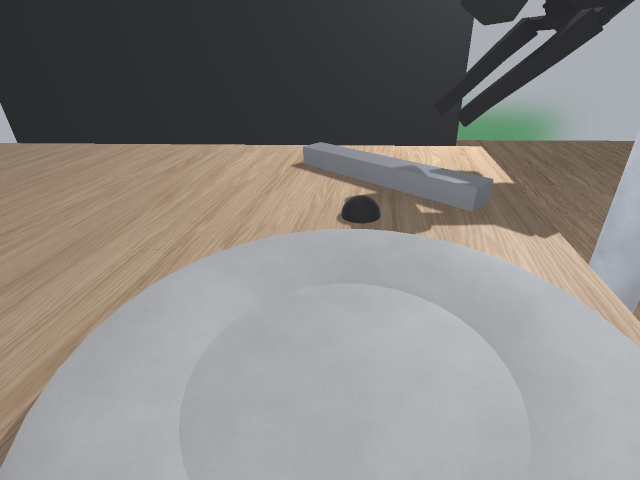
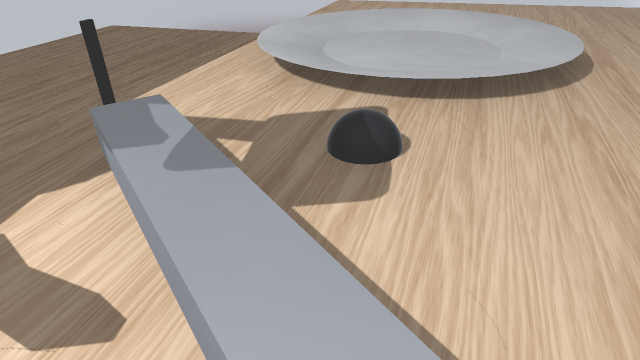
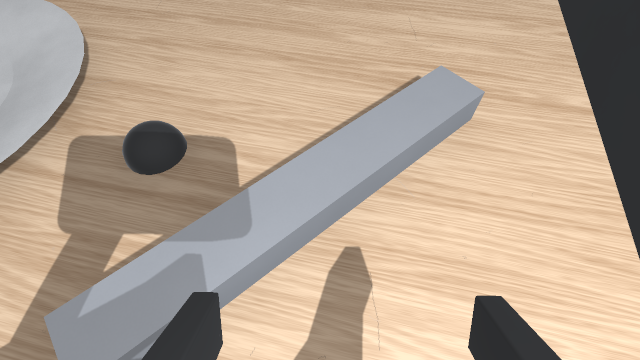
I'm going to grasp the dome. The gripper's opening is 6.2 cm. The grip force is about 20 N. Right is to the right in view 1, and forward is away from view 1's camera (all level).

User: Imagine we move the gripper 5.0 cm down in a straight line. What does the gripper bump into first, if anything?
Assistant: Nothing
